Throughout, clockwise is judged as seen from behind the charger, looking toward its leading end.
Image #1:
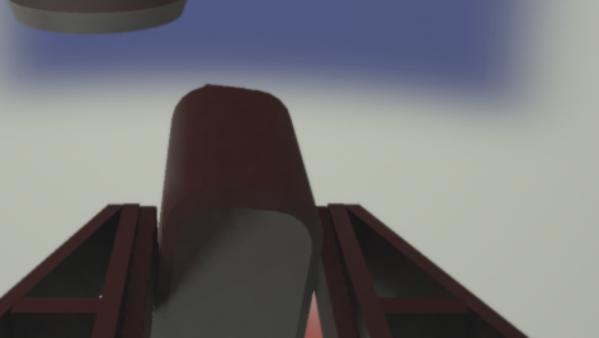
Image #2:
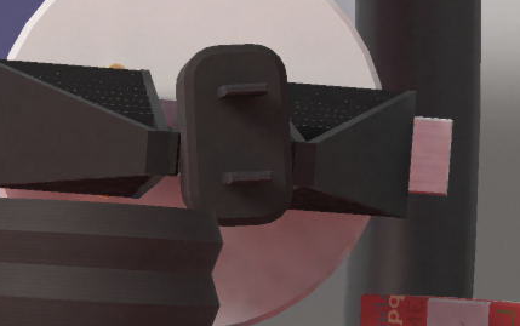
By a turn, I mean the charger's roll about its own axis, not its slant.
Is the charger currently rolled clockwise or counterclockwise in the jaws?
clockwise
